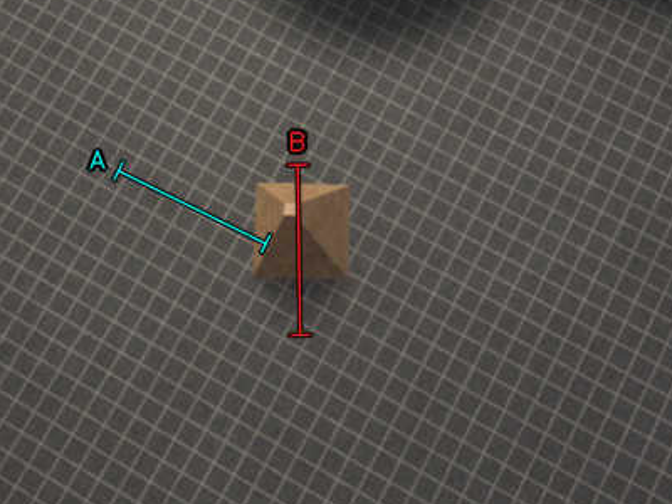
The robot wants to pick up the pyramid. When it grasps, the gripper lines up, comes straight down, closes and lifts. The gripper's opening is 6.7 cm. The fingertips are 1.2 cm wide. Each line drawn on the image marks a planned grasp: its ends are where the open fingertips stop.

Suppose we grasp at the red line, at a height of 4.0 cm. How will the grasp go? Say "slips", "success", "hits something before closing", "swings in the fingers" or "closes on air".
success
